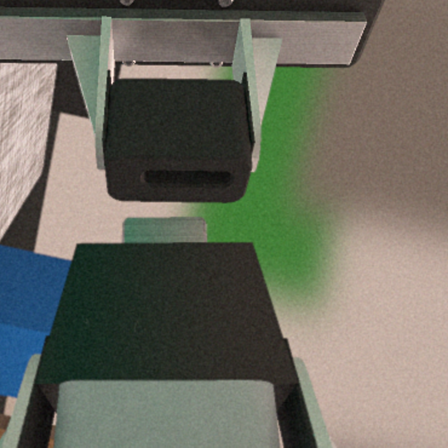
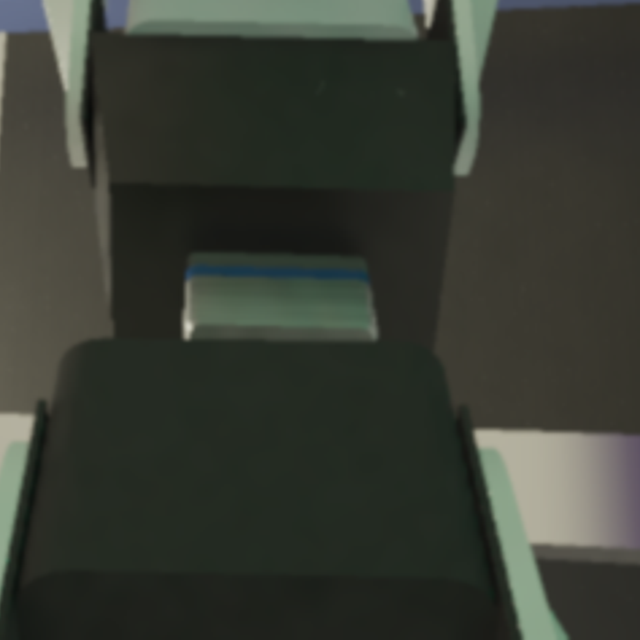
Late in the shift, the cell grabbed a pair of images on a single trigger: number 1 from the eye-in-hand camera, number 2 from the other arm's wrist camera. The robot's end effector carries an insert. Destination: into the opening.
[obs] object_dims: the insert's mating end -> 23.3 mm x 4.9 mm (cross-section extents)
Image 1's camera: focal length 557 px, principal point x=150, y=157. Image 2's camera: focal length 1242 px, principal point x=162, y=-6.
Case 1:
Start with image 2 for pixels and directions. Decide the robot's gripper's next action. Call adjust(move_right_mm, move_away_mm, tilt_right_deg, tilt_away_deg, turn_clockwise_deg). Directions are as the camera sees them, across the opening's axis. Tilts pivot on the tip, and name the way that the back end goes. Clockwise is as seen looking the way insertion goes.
adjust(-6.7, -1.9, 0, 1, 2)
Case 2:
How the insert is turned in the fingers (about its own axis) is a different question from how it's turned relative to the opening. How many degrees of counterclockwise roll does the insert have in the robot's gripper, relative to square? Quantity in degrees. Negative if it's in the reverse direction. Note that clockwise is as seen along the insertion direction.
0.7
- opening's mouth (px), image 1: x=187, y=179
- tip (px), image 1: x=164, y=221
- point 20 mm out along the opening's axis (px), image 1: x=189, y=240
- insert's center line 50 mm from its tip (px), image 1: x=166, y=412
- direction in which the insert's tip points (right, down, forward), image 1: [0.01, -0.80, 0.59]
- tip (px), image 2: x=280, y=341
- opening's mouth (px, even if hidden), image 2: x=224, y=408
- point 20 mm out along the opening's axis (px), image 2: x=225, y=291
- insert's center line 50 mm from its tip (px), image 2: x=267, y=120
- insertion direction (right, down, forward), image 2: [-0.05, 0.44, -0.90]
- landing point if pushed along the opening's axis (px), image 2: x=284, y=421
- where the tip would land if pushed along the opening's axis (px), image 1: x=164, y=182
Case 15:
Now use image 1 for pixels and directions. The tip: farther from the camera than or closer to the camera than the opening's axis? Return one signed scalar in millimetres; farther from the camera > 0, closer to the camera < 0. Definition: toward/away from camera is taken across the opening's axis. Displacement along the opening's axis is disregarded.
1.4
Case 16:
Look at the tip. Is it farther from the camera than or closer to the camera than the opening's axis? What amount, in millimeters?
farther, 1.4 mm
